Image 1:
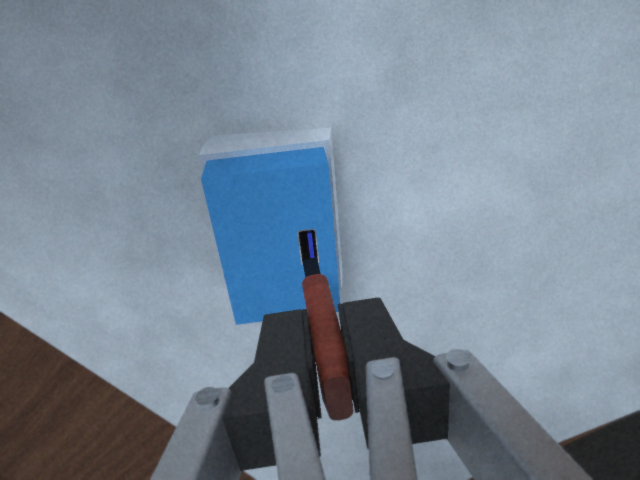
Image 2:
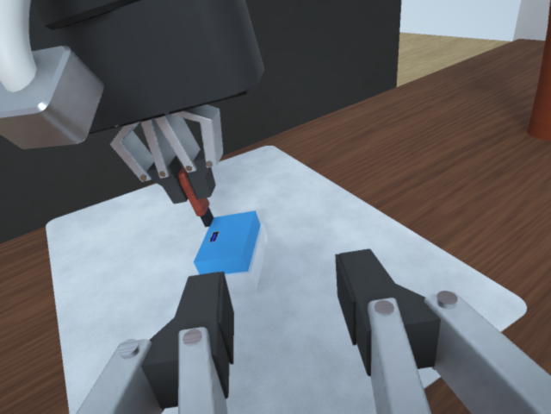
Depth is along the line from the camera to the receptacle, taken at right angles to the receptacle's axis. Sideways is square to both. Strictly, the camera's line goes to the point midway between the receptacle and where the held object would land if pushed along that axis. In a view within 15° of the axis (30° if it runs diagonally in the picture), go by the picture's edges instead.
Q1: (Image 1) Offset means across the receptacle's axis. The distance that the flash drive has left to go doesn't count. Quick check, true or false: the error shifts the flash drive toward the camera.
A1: False
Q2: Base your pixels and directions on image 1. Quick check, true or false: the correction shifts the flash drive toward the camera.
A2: True
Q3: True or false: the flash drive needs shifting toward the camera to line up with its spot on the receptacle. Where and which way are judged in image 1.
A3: True
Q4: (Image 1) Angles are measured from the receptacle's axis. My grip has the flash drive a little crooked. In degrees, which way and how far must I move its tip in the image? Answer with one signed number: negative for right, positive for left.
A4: -3°
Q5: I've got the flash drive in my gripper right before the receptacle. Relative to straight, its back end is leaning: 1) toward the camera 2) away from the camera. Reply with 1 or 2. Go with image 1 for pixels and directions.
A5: 2
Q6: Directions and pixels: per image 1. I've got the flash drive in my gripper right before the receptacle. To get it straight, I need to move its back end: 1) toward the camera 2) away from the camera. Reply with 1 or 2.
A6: 1
